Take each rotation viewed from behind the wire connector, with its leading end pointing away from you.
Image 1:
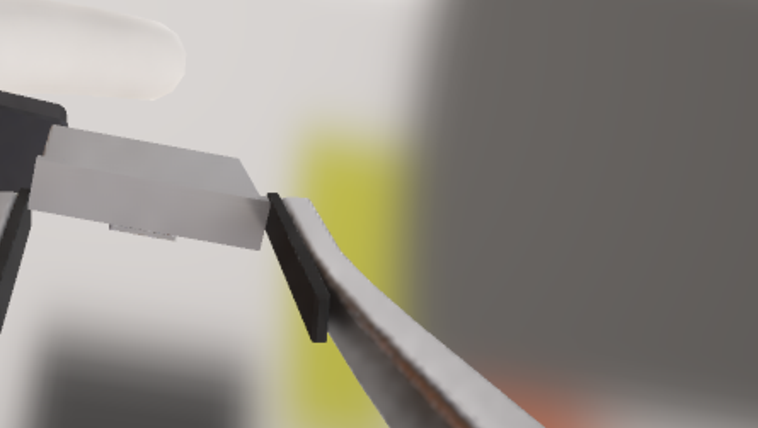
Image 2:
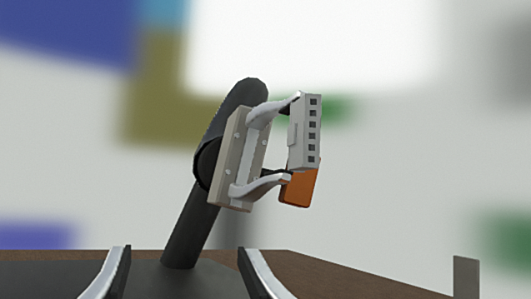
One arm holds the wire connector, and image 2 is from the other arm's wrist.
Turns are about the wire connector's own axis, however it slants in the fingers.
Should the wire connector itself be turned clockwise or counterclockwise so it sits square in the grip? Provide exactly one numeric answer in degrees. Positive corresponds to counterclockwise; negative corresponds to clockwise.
10.2
